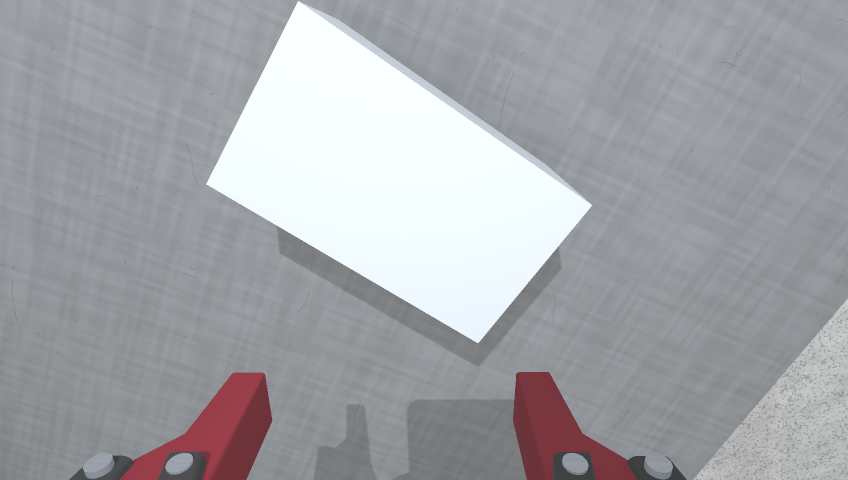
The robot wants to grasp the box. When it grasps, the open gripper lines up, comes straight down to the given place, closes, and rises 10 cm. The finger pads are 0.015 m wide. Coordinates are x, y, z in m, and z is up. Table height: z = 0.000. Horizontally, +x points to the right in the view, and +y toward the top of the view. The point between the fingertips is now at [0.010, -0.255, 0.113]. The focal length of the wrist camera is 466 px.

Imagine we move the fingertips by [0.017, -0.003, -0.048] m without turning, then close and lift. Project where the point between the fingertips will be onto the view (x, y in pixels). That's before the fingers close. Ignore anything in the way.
[449, 313]

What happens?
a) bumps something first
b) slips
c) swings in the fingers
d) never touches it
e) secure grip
d

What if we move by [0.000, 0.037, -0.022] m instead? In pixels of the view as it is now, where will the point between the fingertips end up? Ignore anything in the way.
[393, 231]

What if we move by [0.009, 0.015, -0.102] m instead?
[427, 215]
